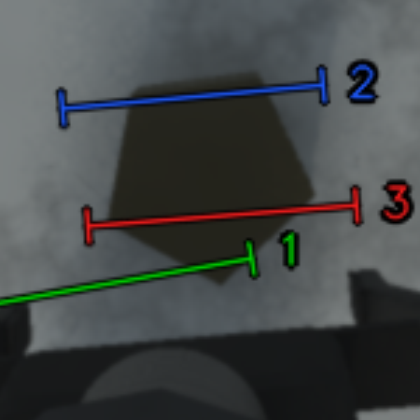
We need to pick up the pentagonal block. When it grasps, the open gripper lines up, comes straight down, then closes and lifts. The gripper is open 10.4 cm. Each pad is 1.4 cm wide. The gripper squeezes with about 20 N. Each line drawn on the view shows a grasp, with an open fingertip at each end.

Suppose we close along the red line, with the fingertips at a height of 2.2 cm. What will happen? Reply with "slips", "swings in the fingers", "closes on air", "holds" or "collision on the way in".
holds
